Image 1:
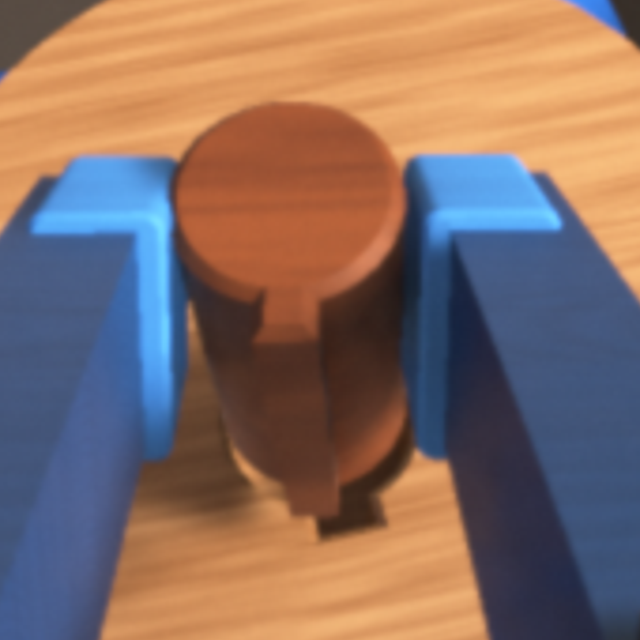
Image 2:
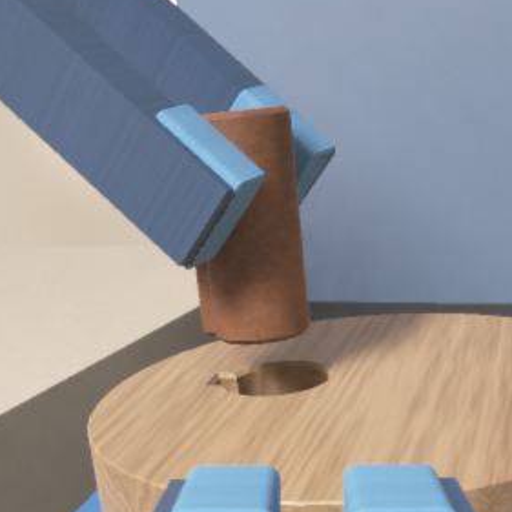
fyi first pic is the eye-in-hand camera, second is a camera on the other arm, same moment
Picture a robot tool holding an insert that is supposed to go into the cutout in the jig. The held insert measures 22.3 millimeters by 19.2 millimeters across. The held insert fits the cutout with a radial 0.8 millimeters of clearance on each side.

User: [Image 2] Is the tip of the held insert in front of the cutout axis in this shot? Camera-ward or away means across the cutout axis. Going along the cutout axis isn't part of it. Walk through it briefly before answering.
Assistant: Image 2: bottom at (263, 334), cutout at (277, 377)
Image 1: bottom at (314, 407), cutout at (319, 419)
Let g be the gap along the axis, d the offset away from image 2's camera, and s the offset to the right in image 2
s ≈ -2.0 mm
In image 2 it looks 8.9 mm out along the axis: 0.95 g + 0.3 d = 8.9
In image 1 it looks -0.6 mm across the axis (right is positive): -0.87 d - 0.5 s = -0.6
Solving: g = 8.8 mm, d = 1.8 mm
=> no
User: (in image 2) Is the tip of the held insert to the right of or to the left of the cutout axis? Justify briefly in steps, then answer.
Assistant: Bottom at (263, 334), cutout at (277, 377)
Gap along the axis ≈ 8.8 mm
Pushed straight in, it lands at (267, 376)
Its miss has a component of 9.5 px to the left
Scale that way ≈ 4.87 px/mm
Offset = 9.5 / 4.87 = 2.0 mm
=> left
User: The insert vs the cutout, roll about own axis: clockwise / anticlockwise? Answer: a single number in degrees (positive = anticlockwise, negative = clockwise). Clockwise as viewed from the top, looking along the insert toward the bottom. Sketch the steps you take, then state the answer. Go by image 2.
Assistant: Across its bottom, its midline runs from (220, 334) to (307, 335)
Matched to the cutout, that would run from (216, 337) to (311, 332)
So it's rolled about 13° clockwise
=> -13
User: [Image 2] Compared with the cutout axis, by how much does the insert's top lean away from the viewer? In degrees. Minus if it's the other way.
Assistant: 3
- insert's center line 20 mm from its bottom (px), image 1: (302, 323)
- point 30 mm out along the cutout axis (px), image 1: (320, 288)
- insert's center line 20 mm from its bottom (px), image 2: (252, 235)
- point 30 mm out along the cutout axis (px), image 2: (262, 230)
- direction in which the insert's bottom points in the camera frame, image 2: [0.11, 0.94, 0.33]
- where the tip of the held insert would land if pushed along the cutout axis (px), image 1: (314, 440)
